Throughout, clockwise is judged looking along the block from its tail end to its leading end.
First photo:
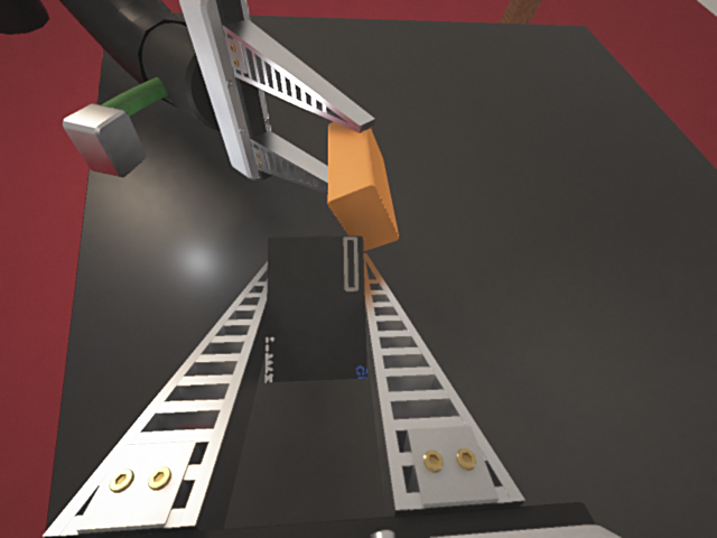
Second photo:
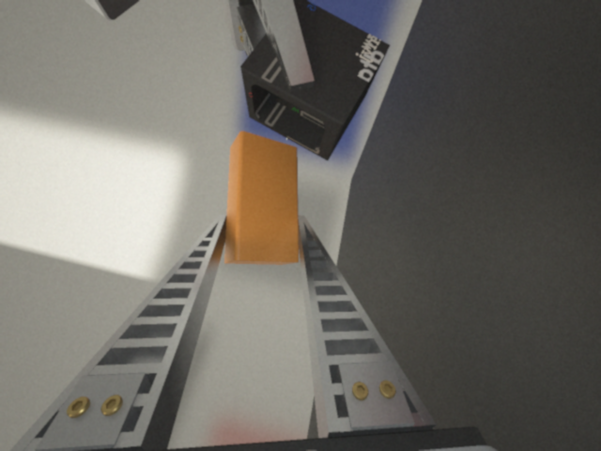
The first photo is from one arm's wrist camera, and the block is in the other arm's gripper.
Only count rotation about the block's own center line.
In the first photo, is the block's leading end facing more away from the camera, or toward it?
toward
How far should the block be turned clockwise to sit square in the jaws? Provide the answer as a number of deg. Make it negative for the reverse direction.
-26
